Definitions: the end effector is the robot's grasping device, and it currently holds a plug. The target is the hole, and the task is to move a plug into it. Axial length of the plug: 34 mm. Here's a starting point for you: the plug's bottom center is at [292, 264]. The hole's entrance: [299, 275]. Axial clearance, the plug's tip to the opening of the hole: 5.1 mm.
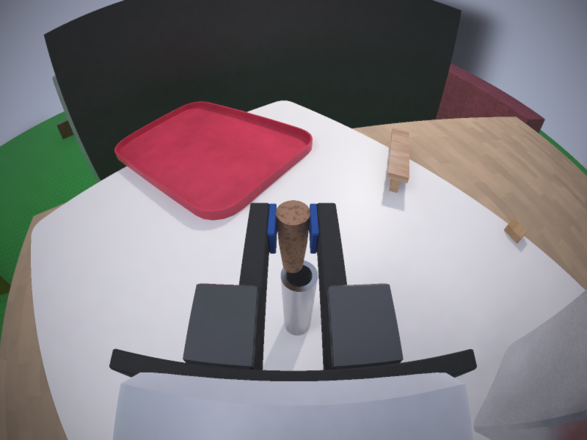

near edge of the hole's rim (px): [299, 286]
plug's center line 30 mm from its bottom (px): [293, 220]
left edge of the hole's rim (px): [286, 274]
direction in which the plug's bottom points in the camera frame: [-0.01, 0.68, 0.74]
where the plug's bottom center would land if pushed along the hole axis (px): [292, 270]
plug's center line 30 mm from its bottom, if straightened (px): [292, 220]
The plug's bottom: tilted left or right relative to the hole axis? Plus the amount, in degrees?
0 degrees
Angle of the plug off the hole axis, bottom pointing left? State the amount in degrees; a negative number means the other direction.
0
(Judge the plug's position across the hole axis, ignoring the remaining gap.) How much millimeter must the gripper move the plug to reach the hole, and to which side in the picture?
3.1 mm to the right
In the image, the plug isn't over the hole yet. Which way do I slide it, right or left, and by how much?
Right, 3.1 mm
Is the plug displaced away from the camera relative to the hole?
Yes
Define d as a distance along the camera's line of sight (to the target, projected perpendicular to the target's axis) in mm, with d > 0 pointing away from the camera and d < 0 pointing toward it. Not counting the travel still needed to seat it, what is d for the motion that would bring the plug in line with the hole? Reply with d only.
-2.7
